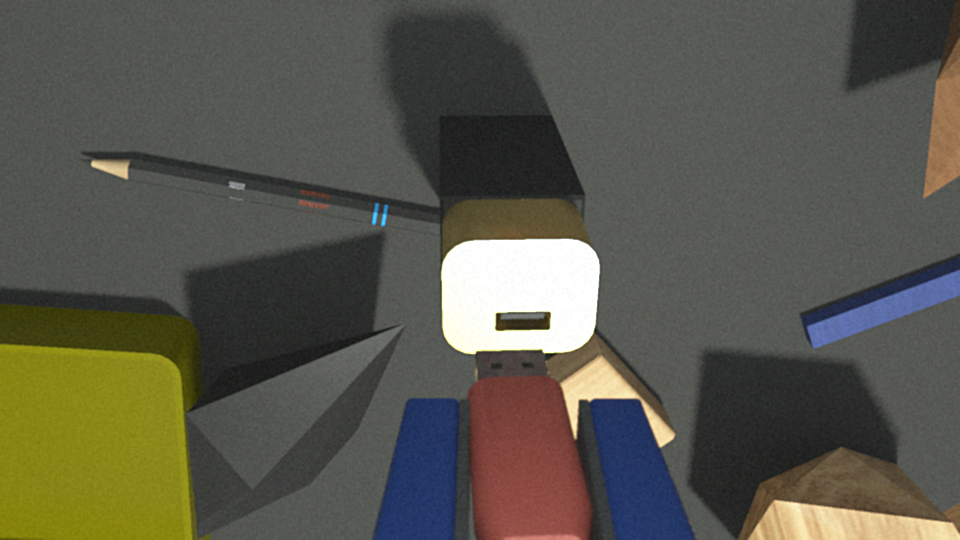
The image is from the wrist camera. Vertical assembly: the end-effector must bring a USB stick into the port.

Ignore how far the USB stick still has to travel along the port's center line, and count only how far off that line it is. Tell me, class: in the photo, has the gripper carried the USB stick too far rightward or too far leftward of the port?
It has carried it too far leftward.

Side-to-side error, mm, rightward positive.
-3.8 mm

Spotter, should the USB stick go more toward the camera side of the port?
No

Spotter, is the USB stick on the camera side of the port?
Yes

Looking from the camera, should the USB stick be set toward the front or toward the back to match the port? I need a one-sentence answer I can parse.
It should be set toward the back.
